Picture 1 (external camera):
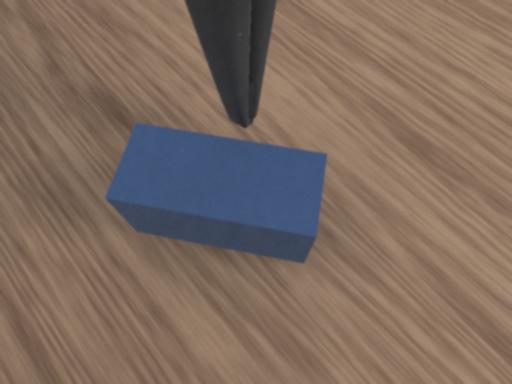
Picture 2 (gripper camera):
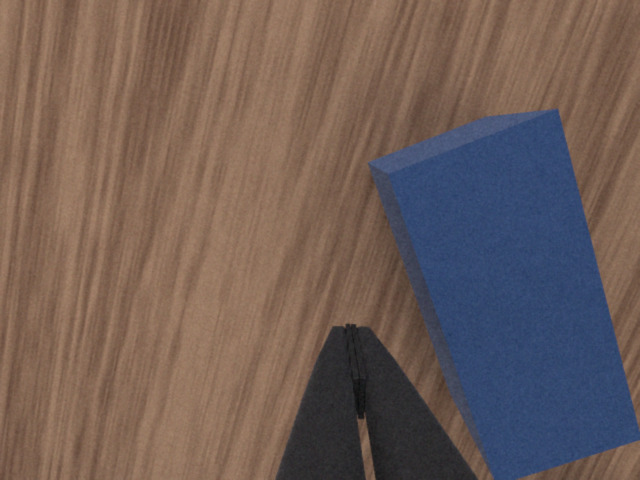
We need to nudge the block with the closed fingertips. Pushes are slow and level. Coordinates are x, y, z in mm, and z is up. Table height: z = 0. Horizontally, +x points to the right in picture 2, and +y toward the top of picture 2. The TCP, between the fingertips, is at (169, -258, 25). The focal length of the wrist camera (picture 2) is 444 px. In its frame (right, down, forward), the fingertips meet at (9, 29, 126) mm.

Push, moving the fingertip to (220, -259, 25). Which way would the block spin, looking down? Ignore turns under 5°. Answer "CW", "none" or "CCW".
CCW

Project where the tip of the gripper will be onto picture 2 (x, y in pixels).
(526, 343)

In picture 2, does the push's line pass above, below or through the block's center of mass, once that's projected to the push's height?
Below it

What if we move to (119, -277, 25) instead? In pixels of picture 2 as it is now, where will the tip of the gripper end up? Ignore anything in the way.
(178, 402)

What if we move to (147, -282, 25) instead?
(272, 415)

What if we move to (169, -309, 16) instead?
(345, 469)

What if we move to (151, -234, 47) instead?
(277, 286)

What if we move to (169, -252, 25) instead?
(350, 320)
